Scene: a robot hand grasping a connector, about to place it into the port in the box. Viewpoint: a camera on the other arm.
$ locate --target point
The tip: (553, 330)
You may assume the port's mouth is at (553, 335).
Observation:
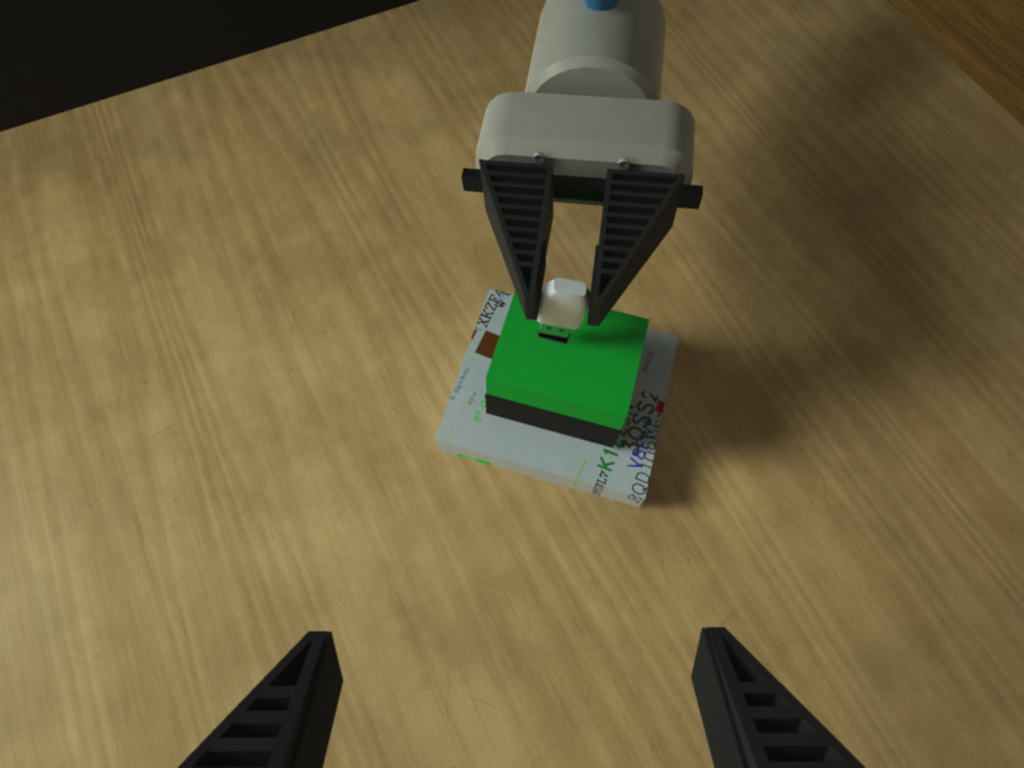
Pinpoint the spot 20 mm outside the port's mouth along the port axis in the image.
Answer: (557, 311)
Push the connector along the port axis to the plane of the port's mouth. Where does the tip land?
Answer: (552, 339)
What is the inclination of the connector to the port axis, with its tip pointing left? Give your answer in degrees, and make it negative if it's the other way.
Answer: 6
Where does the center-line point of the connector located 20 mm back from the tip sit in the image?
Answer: (562, 308)
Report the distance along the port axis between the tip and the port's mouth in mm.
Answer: 7 mm
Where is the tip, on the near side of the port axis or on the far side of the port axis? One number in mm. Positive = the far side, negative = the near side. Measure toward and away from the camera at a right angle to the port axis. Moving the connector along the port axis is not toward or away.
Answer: -2
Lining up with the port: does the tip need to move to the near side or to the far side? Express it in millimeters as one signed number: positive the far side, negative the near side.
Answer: 2
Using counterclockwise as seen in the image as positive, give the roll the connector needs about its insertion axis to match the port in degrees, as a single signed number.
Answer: -7
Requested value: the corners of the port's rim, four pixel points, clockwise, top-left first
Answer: (541, 326), (568, 333), (566, 343), (538, 336)
